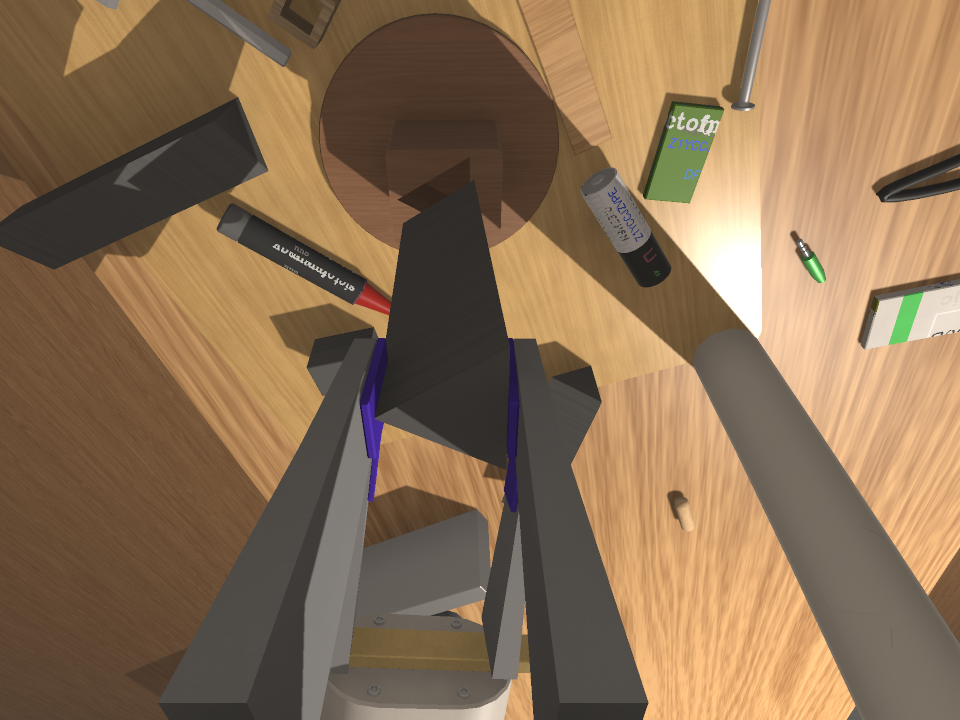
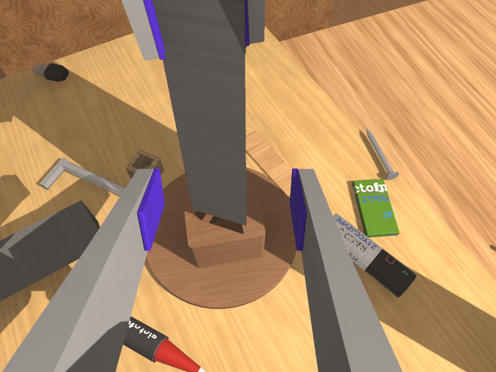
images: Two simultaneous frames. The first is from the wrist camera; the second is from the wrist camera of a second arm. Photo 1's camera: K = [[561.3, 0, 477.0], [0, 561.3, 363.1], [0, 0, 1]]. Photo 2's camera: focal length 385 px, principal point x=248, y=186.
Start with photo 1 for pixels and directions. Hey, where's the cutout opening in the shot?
x=445, y=199
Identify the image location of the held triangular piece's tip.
x=450, y=222
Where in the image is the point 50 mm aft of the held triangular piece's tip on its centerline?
x=453, y=266
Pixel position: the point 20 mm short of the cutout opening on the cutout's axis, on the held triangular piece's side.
x=445, y=218
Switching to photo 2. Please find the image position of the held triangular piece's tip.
x=225, y=204
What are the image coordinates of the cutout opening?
x=222, y=211
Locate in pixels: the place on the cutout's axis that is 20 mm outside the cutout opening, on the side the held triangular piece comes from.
x=220, y=196
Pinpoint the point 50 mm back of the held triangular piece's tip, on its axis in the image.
x=220, y=150
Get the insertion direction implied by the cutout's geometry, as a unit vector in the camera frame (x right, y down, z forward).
[0.00, 0.51, 0.86]
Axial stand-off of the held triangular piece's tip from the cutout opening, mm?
15.6 mm
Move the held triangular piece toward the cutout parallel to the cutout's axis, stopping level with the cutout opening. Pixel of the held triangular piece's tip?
x=226, y=215
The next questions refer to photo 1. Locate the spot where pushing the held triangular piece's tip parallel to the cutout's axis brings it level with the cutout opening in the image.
x=450, y=206
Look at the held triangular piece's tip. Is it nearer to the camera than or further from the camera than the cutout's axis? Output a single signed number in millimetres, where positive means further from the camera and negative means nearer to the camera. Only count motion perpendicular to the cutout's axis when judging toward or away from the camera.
3.6
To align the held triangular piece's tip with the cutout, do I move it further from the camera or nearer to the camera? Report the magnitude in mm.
nearer, 3.6 mm
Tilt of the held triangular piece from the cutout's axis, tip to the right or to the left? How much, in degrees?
left, 1 degree
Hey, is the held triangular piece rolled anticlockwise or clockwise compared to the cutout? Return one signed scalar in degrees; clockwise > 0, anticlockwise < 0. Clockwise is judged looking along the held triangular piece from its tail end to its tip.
0
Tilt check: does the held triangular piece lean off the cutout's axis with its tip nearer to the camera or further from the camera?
further
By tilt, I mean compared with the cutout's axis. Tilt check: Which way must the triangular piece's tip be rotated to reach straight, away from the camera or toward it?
The tip must be rotated 8° toward the camera.
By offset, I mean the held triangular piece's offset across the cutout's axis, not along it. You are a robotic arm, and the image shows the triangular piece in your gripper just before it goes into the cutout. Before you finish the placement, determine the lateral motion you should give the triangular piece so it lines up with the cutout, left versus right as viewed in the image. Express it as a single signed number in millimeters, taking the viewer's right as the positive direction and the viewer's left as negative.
-2.2 mm
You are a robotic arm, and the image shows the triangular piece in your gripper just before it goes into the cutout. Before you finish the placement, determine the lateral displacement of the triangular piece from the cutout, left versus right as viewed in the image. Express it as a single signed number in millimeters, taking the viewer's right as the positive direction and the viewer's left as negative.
+2.2 mm
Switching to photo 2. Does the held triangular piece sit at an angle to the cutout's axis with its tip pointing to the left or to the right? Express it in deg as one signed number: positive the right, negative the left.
-1
